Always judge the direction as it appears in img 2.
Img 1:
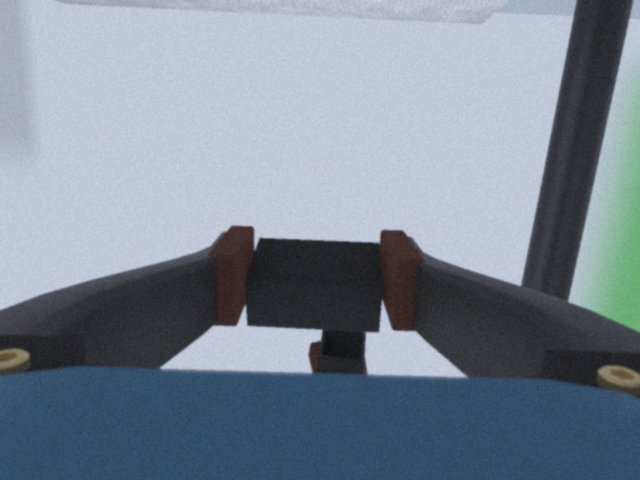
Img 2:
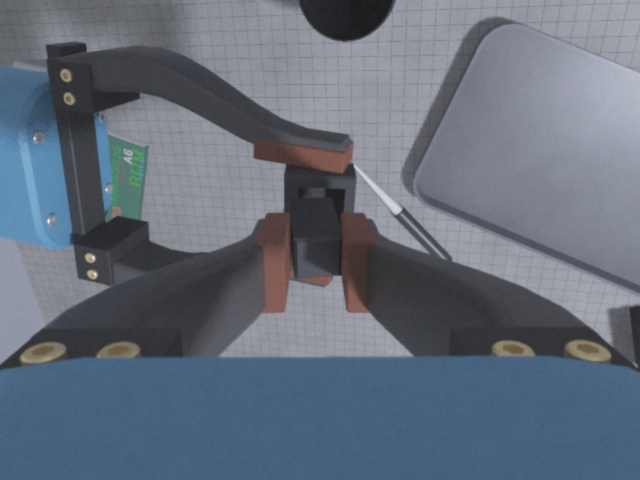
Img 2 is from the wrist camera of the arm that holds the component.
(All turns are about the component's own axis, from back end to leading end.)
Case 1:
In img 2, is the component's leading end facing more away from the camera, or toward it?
Away
